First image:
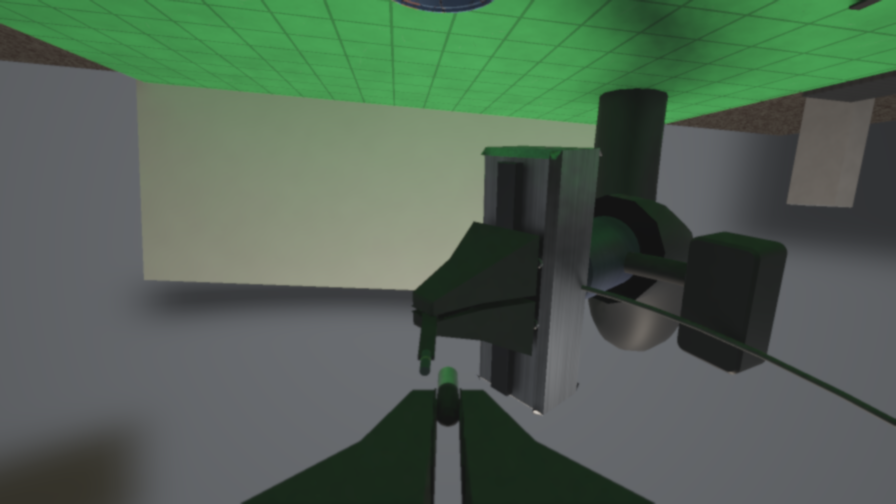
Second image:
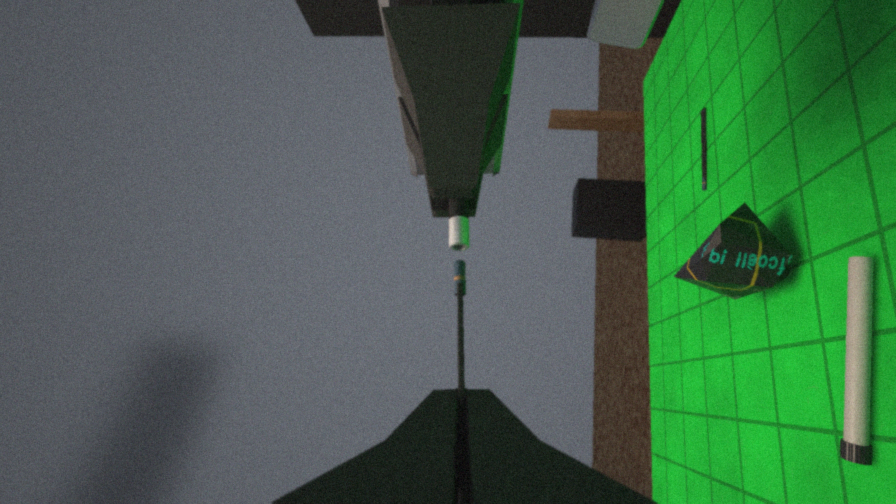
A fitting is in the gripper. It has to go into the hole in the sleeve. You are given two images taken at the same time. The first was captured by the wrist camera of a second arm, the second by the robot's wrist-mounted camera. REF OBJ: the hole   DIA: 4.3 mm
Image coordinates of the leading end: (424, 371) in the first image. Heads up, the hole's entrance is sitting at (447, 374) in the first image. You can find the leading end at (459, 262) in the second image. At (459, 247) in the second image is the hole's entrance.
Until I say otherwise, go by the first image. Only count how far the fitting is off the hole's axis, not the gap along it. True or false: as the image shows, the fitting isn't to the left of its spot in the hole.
False

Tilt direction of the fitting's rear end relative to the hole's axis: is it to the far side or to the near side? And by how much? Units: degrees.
0°

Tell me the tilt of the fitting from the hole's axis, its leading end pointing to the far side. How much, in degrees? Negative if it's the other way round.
0
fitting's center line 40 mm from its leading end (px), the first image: (429, 321)
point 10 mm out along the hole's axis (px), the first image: (447, 359)
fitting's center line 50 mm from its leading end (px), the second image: (461, 414)
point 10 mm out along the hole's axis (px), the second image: (459, 275)
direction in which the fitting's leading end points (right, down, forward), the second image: [0.00, -0.91, 0.41]
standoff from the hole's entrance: 2 mm
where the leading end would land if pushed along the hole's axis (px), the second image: (459, 257)
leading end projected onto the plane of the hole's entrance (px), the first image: (424, 374)
